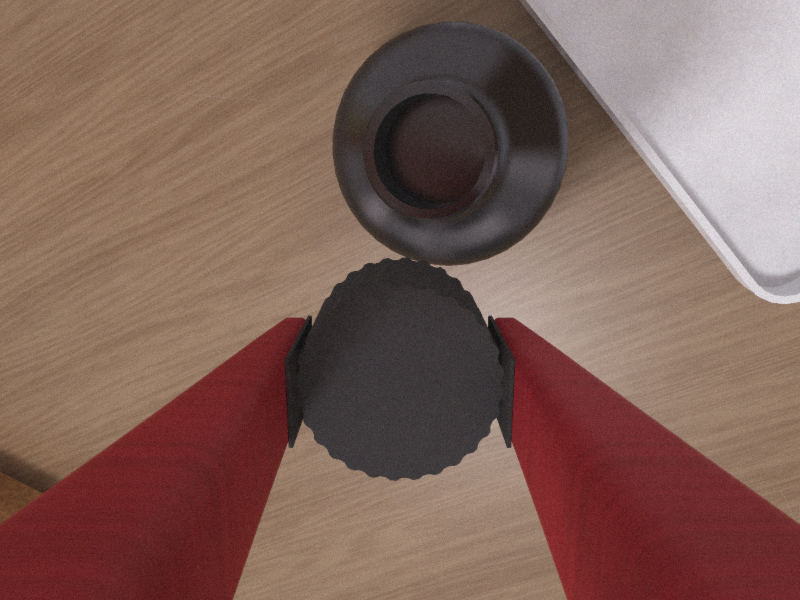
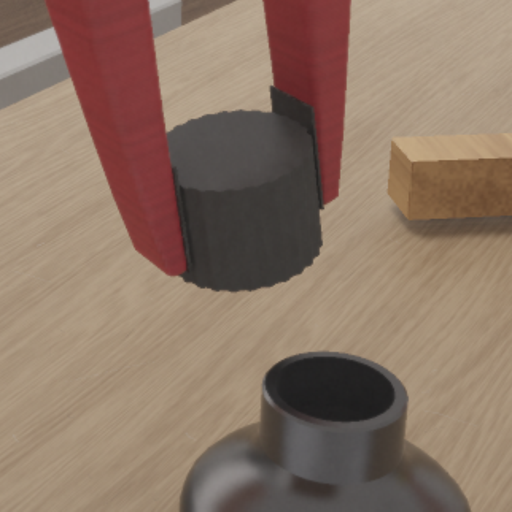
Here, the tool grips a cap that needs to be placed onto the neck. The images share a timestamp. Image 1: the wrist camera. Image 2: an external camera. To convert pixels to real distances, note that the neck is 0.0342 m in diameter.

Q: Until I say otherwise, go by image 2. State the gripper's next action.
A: Tilt the cap's tail end 8 degrees to the right and 8 degrees away from the viewer, pivoting on its leading end. Shift the cap 25 mm to the right and 37 mm toward the viewer. Then push it straight on.
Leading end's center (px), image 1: (399, 341)
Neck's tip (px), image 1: (428, 152)
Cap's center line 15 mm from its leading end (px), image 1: (399, 362)
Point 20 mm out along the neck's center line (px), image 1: (414, 155)
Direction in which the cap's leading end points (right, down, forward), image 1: [0.00, -0.24, 0.97]
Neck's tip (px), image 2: (334, 387)
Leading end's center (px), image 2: (243, 245)
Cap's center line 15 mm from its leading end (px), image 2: (236, 196)
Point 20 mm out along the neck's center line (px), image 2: (340, 312)
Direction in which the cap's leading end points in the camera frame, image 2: [0.15, 0.90, 0.40]
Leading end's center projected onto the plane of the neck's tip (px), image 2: (240, 303)
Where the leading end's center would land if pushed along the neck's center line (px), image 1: (412, 321)

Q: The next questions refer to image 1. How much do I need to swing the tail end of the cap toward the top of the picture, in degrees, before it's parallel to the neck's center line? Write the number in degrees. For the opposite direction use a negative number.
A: -1

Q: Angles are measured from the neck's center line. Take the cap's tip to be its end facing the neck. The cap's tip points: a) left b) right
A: a

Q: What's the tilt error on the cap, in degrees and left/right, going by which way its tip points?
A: 11° left
